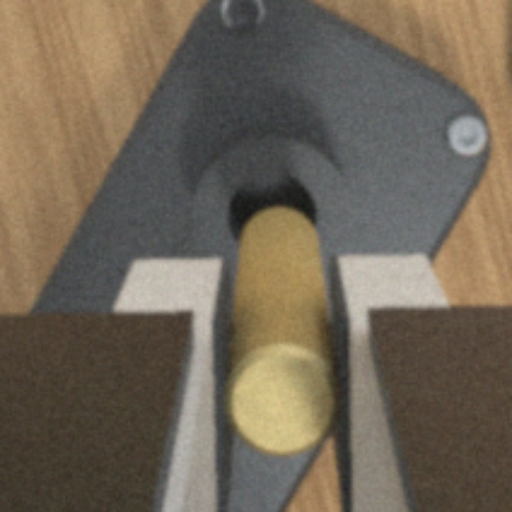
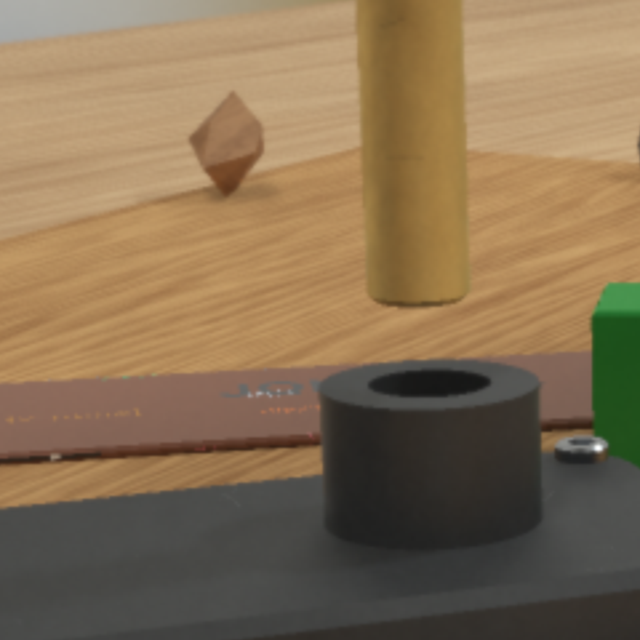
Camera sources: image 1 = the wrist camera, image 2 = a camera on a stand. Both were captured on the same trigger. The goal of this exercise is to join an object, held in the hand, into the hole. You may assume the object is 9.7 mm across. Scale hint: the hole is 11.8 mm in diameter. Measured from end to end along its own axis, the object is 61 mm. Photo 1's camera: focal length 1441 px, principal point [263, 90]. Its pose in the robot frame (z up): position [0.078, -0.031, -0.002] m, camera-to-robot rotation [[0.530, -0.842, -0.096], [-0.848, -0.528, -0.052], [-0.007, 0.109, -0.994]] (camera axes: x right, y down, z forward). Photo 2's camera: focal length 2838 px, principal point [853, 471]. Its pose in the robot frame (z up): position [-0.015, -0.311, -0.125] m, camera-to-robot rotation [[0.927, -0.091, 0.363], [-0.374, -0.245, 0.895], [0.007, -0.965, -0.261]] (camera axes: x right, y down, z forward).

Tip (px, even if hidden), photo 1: [279, 245]
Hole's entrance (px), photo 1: [272, 216]
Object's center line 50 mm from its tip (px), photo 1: [281, 364]
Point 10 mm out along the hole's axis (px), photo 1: [272, 232]
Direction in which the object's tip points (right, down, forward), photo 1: [0.01, -0.11, 0.99]
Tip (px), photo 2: [418, 298]
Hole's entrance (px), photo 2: [429, 383]
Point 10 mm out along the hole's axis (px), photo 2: [426, 280]
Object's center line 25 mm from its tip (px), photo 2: [410, 31]
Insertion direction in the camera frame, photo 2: [-0.01, 0.97, 0.26]
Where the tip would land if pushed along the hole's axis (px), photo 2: [421, 388]
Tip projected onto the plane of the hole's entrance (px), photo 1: [279, 230]

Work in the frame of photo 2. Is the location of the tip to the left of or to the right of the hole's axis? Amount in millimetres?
Left, 0.7 mm

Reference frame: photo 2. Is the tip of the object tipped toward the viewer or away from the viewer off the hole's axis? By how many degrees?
0 degrees

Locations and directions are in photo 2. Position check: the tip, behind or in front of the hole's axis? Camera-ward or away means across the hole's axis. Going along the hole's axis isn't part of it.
In front

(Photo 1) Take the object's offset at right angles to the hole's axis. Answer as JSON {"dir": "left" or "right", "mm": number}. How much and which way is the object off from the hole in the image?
{"dir": "right", "mm": 0.9}

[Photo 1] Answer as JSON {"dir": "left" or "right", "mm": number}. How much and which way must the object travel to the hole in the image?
{"dir": "left", "mm": 0.9}
